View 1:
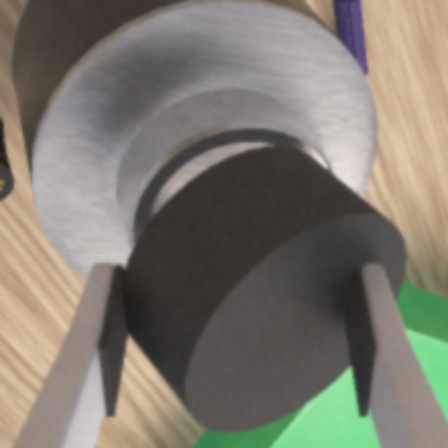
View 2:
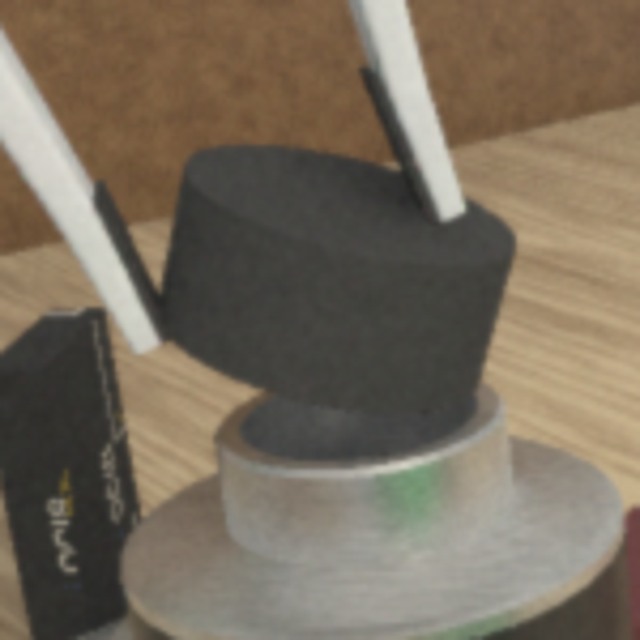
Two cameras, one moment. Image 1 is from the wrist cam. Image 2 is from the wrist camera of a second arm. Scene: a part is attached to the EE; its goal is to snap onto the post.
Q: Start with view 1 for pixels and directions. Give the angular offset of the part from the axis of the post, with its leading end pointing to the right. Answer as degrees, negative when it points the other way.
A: -16.1

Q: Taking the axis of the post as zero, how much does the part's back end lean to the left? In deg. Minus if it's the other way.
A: -16.1

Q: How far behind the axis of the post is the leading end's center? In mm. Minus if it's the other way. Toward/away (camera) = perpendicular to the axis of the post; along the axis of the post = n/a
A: -3

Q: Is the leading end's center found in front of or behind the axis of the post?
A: in front

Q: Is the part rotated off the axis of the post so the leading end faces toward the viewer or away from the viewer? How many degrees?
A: toward, 11.0 degrees

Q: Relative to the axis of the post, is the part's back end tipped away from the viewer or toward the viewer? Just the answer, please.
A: away
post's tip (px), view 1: [236, 219]
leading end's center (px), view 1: [231, 256]
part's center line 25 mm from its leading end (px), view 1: [296, 323]
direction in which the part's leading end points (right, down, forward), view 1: [-0.58, -0.57, 0.58]
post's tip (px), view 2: [359, 414]
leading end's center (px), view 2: [320, 343]
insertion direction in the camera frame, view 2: [0.08, 0.92, 0.37]
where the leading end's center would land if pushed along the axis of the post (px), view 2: [330, 417]
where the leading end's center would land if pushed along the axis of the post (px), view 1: [215, 220]
